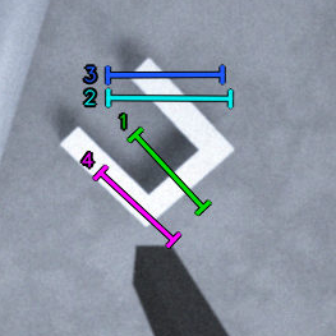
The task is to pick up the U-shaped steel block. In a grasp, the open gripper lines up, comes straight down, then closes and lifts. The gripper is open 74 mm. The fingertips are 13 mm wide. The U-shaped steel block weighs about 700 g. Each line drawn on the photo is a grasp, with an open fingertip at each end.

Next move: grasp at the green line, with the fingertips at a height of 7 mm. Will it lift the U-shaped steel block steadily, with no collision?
Yes.
